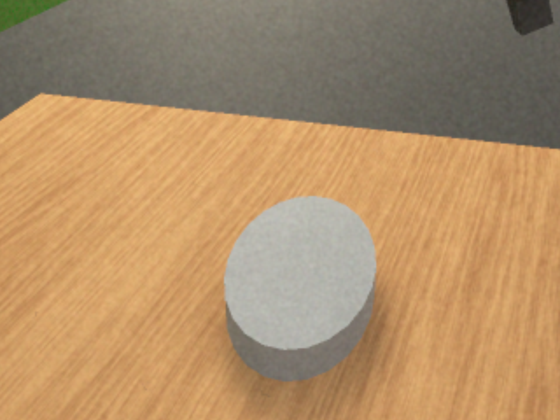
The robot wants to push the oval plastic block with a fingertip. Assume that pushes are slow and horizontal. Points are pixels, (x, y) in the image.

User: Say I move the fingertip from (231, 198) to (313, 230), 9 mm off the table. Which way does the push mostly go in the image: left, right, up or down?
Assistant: right

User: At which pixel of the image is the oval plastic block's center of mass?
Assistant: (301, 277)

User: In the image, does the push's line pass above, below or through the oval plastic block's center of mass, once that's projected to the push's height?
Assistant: Above it

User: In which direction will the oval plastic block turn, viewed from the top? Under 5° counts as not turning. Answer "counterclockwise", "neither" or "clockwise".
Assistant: clockwise
